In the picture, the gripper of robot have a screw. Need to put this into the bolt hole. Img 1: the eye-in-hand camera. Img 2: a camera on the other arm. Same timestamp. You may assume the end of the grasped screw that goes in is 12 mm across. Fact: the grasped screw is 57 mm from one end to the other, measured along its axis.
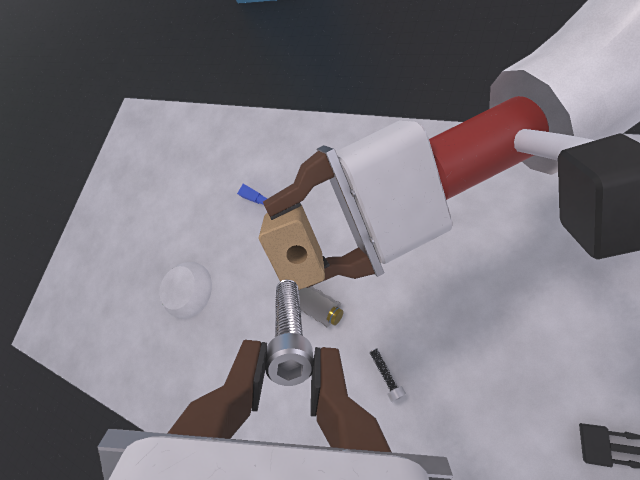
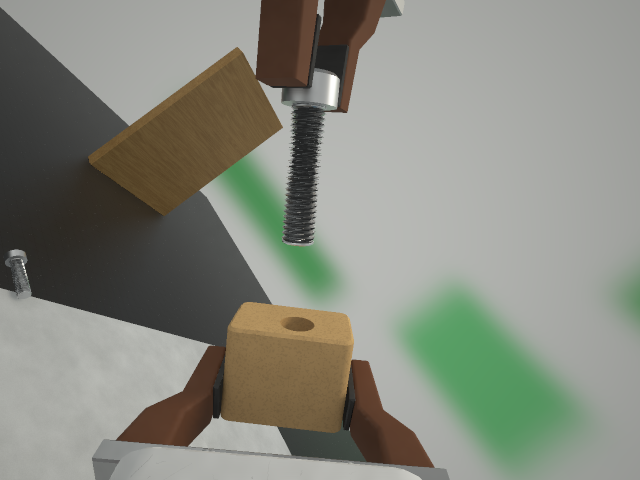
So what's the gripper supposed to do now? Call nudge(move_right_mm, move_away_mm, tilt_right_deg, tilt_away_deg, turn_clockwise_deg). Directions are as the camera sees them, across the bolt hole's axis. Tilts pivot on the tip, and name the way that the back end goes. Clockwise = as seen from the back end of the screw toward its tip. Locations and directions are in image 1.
nudge(4.5, -5.9, -3, -1, 0)
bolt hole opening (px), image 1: (296,254)
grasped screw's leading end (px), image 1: (287,288)
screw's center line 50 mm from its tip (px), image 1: (289,357)
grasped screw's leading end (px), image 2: (297,242)
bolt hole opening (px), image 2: (297,323)
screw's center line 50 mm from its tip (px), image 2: (310,95)
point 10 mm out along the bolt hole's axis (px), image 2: (300,297)
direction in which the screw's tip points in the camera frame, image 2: [-0.09, 0.97, 0.22]
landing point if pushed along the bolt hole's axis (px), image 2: (289,315)
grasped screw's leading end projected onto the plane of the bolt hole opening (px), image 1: (288,263)

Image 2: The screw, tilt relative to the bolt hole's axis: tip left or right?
right

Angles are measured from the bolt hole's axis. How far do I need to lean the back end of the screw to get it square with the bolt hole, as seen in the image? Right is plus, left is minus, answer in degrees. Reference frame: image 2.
2°
